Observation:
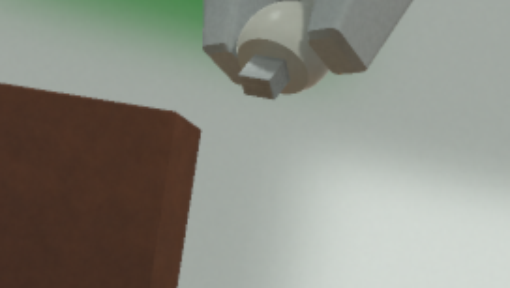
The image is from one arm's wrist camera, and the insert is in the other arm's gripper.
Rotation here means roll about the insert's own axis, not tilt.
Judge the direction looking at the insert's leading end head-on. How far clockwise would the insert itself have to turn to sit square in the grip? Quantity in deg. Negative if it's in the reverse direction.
-16

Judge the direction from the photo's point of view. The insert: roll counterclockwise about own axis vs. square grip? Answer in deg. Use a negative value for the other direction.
-16
